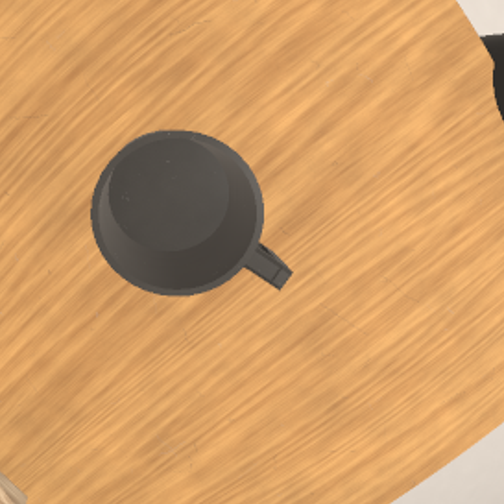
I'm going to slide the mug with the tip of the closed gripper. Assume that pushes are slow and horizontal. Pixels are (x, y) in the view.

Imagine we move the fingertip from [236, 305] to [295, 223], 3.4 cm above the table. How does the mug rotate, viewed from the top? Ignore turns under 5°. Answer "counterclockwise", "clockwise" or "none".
counterclockwise
